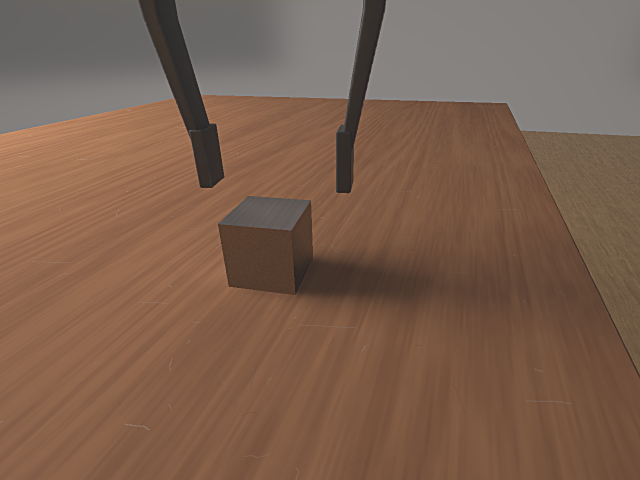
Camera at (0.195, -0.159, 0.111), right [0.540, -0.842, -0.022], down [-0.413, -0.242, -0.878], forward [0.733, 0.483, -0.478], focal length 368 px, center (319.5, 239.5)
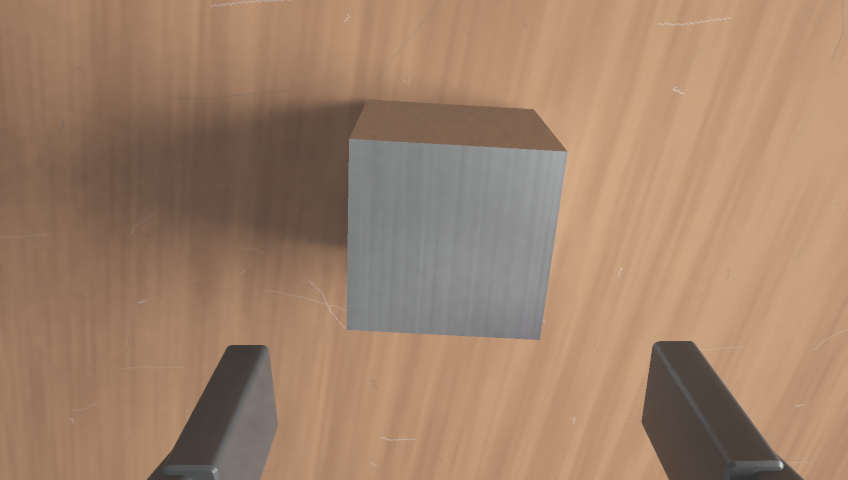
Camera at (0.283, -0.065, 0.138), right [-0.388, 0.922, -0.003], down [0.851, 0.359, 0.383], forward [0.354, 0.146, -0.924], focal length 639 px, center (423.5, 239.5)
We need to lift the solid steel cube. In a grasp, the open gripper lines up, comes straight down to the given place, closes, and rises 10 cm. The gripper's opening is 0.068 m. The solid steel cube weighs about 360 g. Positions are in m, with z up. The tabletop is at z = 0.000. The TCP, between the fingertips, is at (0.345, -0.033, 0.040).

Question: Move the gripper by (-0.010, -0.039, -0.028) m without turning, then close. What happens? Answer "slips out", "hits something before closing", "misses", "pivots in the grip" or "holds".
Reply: hits something before closing
